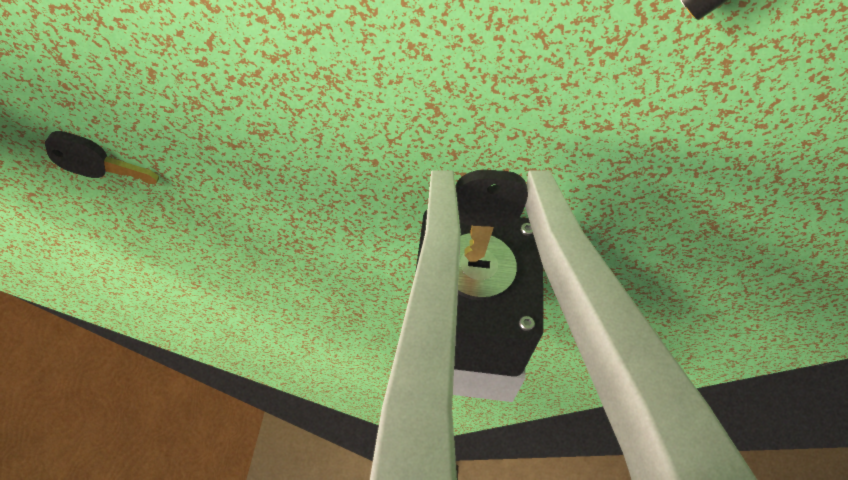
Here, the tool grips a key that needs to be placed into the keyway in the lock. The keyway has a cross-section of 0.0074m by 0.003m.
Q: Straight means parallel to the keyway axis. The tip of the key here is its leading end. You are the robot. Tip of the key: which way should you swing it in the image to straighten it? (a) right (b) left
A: a

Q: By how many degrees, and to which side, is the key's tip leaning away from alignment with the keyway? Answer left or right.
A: 2 degrees, left

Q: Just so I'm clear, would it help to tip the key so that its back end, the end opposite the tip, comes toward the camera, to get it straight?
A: Yes

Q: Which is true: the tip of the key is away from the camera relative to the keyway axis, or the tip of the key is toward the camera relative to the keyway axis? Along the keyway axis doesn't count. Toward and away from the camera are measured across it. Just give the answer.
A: Toward

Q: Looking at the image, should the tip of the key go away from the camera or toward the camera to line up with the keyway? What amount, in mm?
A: Away, 1.0 mm

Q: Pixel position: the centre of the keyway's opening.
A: (479, 263)

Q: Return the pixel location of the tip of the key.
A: (472, 258)

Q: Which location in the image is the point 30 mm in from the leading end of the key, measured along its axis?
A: (489, 198)

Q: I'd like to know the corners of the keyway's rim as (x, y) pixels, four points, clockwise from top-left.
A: (468, 258), (490, 261), (489, 268), (467, 266)

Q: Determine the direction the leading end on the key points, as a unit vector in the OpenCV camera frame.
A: [-0.10, 0.59, 0.80]

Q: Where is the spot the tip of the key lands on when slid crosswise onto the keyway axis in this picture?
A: (480, 257)

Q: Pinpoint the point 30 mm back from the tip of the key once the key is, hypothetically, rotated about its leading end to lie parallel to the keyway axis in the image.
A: (484, 202)
